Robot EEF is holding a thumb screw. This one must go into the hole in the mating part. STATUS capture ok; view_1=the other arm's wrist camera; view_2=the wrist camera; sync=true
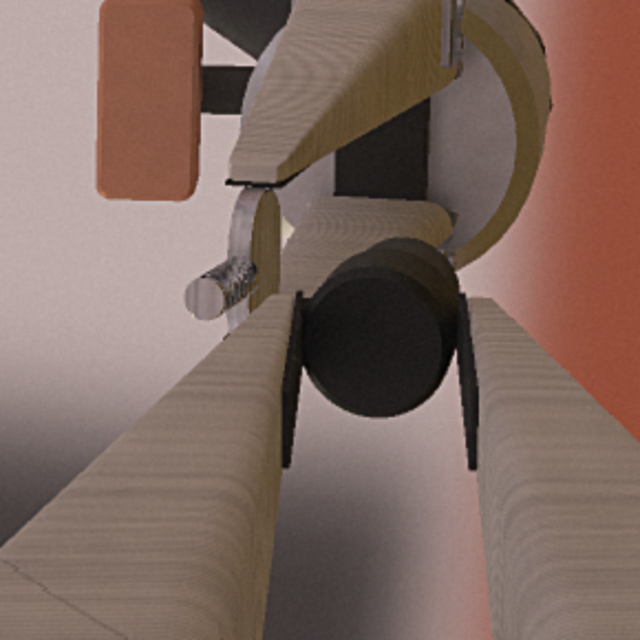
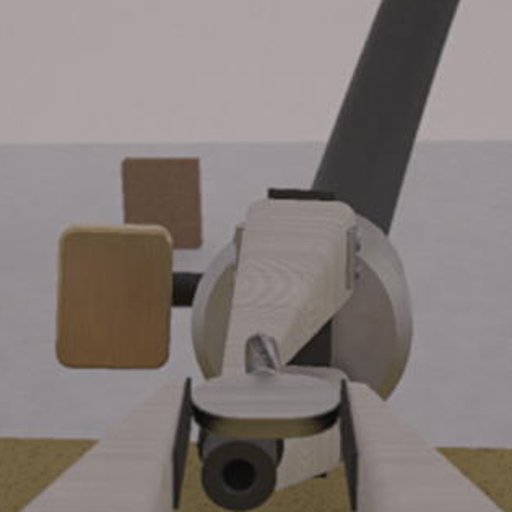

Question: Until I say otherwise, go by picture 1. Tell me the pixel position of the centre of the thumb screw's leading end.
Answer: (204, 299)
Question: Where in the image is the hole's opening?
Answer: (403, 293)
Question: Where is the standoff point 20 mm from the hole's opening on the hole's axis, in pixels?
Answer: (424, 258)
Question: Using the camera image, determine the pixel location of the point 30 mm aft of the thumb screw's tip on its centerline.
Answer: (265, 259)
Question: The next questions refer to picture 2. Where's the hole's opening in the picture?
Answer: (238, 476)
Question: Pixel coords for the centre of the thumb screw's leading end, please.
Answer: (261, 347)
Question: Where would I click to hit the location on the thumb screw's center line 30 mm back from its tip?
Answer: (267, 421)
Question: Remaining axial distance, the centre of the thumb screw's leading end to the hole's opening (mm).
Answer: 4.8 mm
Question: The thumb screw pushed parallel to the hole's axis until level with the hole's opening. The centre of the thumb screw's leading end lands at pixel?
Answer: (261, 338)
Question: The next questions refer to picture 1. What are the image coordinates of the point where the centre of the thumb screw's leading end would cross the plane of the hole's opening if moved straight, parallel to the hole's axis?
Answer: (194, 308)
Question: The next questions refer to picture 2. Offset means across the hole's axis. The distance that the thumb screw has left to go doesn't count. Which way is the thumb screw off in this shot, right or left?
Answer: It's off to the right.
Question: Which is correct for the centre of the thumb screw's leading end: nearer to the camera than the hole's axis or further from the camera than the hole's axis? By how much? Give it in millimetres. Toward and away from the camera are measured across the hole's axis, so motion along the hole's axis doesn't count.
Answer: nearer, 27.2 mm
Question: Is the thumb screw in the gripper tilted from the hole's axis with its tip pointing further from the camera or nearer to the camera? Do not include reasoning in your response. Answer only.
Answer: nearer
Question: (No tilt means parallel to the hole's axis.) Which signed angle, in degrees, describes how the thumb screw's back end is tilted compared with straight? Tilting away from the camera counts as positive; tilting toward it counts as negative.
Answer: +2.3°
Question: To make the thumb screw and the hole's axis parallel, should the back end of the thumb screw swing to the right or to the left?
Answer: left
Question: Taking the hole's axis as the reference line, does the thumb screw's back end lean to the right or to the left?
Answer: right
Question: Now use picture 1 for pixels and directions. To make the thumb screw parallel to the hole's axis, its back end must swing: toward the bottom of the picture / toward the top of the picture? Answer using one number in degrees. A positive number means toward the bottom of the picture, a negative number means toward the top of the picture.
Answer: -2.3
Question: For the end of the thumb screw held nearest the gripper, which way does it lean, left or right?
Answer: right
